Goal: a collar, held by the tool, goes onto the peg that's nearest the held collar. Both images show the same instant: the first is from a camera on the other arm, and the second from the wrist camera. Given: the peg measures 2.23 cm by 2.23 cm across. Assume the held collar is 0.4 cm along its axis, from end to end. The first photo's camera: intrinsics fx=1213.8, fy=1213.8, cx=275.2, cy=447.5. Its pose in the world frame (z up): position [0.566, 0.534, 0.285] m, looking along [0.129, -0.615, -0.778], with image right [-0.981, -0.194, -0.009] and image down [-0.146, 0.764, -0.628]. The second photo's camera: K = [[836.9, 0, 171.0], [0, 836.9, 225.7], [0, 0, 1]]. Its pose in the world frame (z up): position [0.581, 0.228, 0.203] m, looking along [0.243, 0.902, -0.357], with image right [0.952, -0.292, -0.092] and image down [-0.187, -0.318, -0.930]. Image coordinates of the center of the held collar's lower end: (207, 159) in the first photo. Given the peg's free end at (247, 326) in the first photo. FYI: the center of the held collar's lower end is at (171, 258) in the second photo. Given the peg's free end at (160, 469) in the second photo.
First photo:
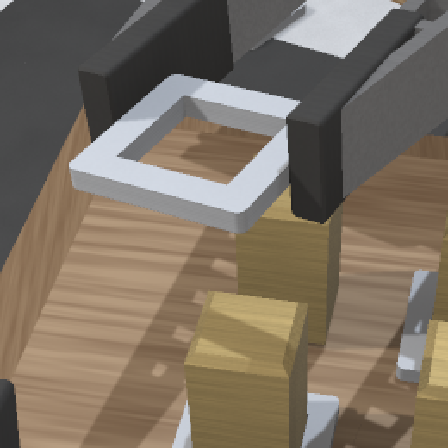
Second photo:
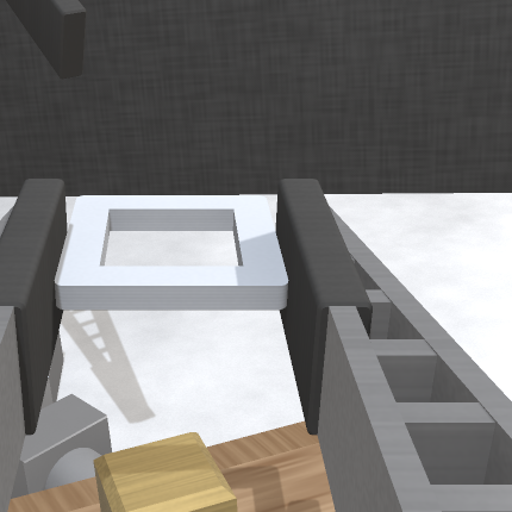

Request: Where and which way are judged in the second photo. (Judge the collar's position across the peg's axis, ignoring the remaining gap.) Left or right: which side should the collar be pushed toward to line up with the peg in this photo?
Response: left

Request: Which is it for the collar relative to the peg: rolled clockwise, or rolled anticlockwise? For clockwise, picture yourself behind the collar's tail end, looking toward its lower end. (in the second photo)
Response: Clockwise

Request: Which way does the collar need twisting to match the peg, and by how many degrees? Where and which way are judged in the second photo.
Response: Counterclockwise, 17°

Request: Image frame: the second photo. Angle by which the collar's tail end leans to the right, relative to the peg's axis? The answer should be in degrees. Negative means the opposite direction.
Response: 5

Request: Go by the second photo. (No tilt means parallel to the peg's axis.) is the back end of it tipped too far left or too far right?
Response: right

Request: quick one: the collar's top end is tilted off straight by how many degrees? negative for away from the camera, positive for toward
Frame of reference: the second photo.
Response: +4°

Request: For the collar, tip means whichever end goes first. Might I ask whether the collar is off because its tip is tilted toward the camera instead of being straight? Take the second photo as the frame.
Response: No

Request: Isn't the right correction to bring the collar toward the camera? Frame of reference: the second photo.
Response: Yes
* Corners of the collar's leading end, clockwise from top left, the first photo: (69, 188), (175, 93), (339, 131), (243, 236)
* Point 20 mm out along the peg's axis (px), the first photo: (244, 255)
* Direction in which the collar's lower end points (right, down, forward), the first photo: [0.06, 0.70, 0.71]
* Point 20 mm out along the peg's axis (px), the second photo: (150, 379)
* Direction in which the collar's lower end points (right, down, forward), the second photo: [0.00, 0.91, 0.42]
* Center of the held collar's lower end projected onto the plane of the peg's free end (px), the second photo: (191, 460)
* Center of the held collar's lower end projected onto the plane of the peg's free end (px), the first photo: (217, 323)

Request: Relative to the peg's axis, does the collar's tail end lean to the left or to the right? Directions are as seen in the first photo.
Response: Left
